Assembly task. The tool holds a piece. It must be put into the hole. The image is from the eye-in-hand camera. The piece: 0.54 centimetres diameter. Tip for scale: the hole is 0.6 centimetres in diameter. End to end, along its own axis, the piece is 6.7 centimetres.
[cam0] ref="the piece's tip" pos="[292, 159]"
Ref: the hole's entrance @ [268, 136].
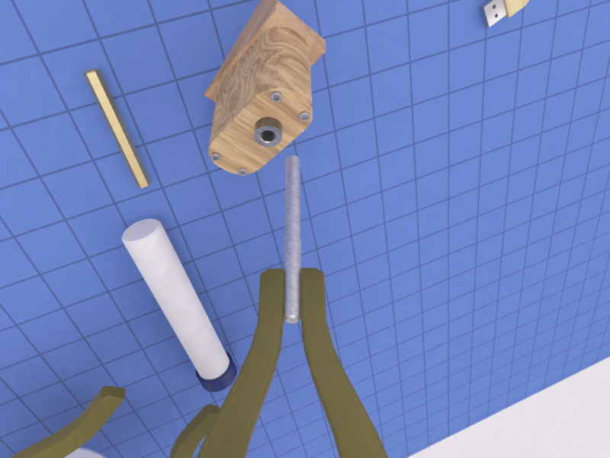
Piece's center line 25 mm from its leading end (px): [292, 210]
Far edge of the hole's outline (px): [268, 142]
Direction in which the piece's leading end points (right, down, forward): [-0.01, -0.81, 0.58]
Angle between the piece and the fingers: 0.2°
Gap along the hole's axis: 11 mm
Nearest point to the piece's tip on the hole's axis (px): [267, 156]
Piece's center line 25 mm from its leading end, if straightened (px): [292, 210]
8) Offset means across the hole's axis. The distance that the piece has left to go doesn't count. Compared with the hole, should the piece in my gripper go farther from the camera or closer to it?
It should go closer to the camera.
